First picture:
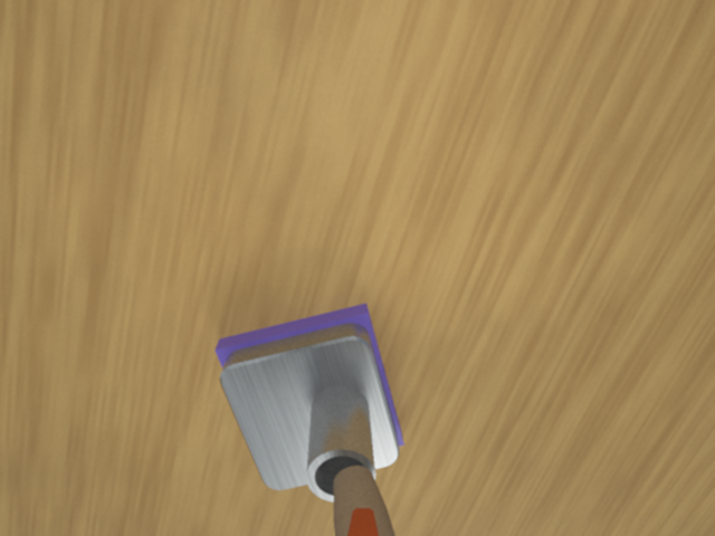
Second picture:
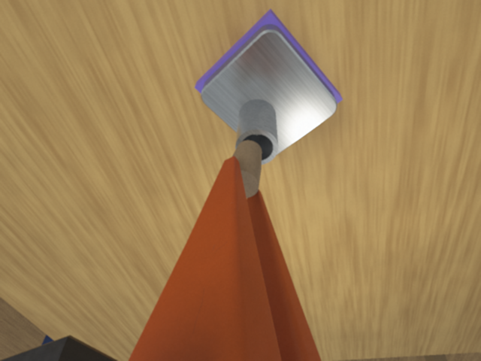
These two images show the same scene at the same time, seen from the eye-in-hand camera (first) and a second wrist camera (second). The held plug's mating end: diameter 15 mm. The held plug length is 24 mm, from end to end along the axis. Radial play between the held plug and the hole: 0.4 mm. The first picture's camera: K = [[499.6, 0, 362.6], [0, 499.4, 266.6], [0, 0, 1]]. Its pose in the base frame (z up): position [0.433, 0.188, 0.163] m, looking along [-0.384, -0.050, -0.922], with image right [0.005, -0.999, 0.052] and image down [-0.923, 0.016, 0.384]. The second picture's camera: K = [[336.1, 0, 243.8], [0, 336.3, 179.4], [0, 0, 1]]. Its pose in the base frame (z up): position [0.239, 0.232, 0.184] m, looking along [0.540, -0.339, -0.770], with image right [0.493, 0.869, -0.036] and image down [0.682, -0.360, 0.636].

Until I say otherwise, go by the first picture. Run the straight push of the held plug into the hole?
No. Swing the held plug's rear end 7.4° left and 2.3° closer to the camera, pivoting on its tip. Move the held plug 3.6 mm left and 0.9 mm closer to the camera. Then guide it straight in.
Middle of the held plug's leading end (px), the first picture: (353, 480)
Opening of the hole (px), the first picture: (341, 476)
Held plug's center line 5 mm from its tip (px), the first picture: (356, 494)
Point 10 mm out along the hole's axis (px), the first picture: (341, 504)
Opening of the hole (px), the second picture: (256, 148)
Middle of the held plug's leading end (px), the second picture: (249, 150)
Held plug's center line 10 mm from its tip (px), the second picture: (245, 163)
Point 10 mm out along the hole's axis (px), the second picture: (256, 160)
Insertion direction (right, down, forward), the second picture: [0.04, -0.64, 0.77]
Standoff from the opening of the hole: 1.0 mm
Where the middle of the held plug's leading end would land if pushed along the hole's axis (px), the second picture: (249, 149)
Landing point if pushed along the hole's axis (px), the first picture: (353, 478)

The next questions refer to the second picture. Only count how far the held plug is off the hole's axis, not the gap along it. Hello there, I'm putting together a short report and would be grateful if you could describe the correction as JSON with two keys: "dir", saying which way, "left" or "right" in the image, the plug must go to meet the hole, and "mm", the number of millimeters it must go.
{"dir": "right", "mm": 3.6}

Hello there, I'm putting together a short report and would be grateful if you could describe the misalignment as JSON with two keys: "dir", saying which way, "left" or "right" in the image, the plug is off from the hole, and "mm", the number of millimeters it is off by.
{"dir": "left", "mm": 3.6}
